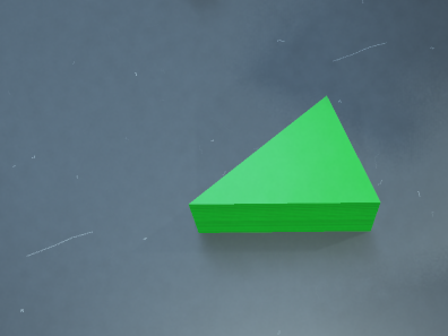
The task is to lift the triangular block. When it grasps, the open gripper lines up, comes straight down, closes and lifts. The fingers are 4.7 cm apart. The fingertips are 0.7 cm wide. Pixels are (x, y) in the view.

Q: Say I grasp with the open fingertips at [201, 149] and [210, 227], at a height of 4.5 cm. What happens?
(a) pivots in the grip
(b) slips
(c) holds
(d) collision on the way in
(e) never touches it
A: e
